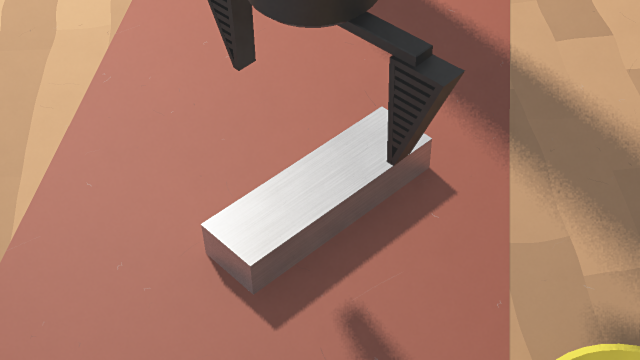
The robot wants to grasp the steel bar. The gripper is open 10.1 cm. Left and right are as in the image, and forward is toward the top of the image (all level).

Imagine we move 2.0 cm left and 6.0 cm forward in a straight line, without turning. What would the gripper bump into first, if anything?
Nothing
